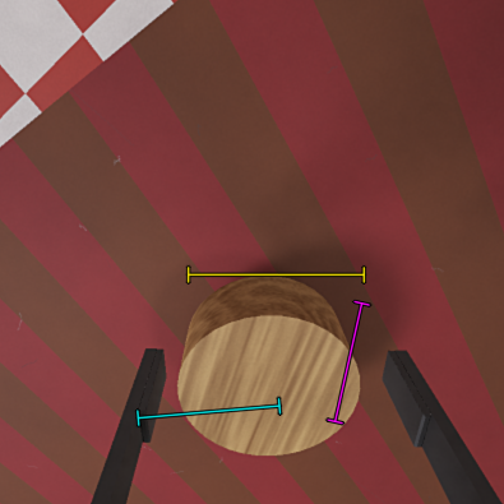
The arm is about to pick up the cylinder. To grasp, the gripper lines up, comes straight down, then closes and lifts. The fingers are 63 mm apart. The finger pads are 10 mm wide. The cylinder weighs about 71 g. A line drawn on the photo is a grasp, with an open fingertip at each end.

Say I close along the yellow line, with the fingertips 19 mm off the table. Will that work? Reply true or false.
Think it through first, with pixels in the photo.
Open fingertips: (188, 274) and (363, 274)
Way in: clear.
Between the pads: nothing. They close 4 mm to the side of it.
Answer: false
